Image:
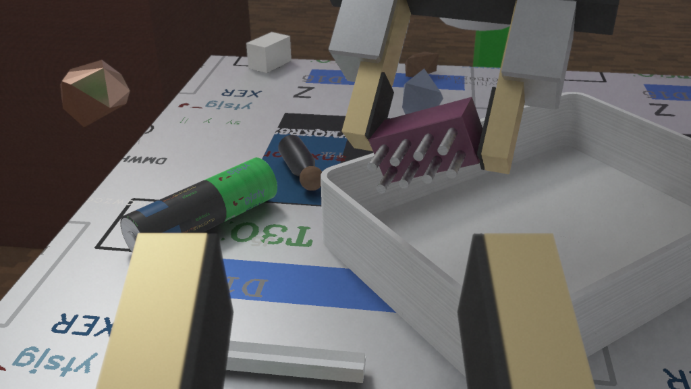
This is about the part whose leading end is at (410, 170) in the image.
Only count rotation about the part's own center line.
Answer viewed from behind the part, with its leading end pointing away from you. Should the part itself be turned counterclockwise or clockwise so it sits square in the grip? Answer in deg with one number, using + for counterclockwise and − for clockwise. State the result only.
23

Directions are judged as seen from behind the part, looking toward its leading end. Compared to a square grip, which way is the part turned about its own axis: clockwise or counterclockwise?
clockwise

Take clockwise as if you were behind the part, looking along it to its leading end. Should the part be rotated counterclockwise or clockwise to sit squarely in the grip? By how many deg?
counterclockwise, 23°
